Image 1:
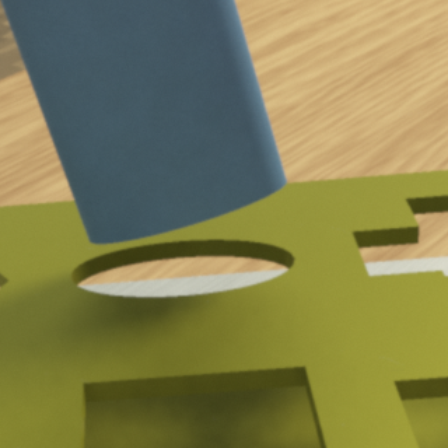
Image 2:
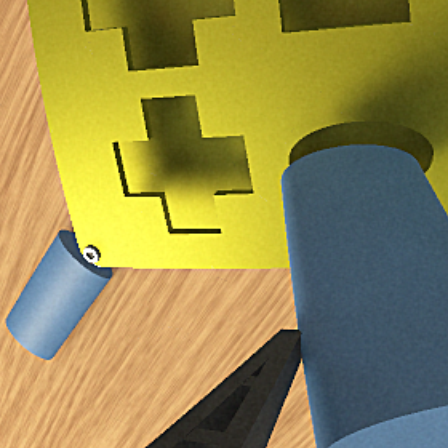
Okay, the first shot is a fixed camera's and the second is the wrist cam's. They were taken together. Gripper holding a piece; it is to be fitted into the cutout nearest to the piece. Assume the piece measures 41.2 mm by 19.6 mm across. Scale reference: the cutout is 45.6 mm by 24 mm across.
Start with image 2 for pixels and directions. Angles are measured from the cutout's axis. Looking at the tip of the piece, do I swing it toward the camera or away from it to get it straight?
Away

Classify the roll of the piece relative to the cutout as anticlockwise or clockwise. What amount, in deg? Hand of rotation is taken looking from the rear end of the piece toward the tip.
5° clockwise

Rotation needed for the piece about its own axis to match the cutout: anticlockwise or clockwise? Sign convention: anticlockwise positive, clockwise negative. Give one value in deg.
5

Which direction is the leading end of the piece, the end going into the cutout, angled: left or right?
left
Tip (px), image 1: (186, 211)
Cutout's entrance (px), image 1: (182, 267)
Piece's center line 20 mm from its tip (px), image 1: (154, 115)
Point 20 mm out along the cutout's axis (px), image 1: (176, 175)
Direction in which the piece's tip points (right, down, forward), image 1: [0.32, 0.86, 0.40]
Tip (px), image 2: (351, 175)
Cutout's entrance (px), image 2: (360, 158)
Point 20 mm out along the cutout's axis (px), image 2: (353, 182)
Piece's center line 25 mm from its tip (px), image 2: (365, 219)
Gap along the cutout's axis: 11.9 mm
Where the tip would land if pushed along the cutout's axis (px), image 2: (355, 161)
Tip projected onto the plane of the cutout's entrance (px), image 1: (189, 264)

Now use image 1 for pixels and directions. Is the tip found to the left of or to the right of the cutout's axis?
Right
